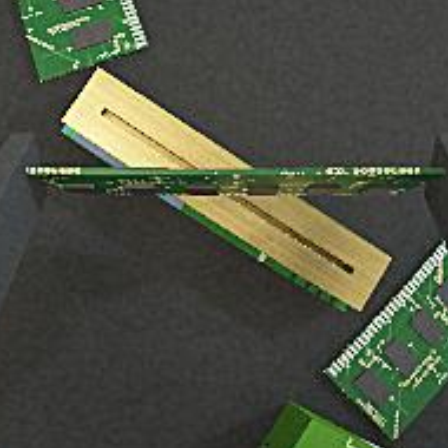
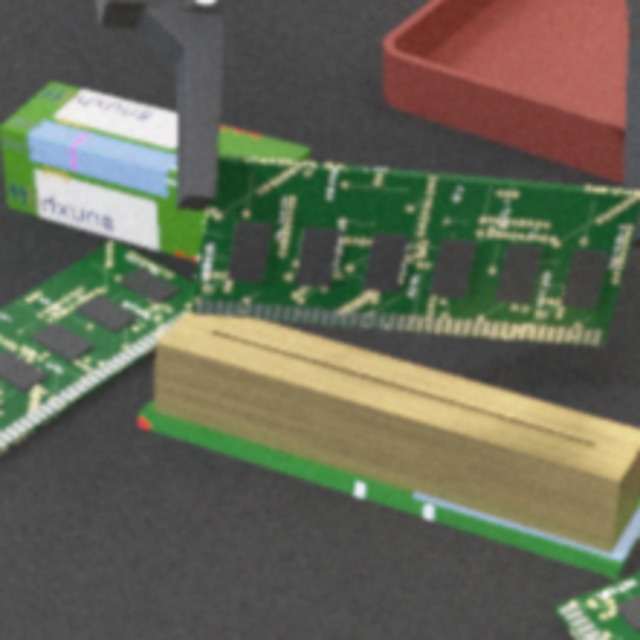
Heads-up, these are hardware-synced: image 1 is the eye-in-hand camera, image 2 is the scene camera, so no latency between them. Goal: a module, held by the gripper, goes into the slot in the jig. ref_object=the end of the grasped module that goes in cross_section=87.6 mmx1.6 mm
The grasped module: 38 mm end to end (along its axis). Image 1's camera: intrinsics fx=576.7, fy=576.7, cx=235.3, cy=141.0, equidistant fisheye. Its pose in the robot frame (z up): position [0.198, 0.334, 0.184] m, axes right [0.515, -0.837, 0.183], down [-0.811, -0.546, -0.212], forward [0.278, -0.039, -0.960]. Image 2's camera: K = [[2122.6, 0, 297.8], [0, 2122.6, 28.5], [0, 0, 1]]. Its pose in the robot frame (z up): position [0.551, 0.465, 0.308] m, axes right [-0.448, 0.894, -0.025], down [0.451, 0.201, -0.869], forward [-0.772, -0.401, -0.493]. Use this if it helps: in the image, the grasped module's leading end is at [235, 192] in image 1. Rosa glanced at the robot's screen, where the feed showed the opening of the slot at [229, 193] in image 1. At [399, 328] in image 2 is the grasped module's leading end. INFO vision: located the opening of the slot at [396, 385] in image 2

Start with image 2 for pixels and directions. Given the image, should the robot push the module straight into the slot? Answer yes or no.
No. Tilt the module's back end 8° to the left and 4° away from the viewer, pivoting on its leading end. Turn it 32° clockwise, as seen from its back end. Then guide it straight in.
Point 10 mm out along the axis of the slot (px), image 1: [233, 192]
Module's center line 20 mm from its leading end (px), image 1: [235, 183]
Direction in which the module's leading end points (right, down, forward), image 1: [0.00, 0.20, 0.98]
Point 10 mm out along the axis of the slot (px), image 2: [399, 344]
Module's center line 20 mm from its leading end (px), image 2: [417, 248]
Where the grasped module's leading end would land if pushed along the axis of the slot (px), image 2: [396, 385]
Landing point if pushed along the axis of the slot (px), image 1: [230, 193]
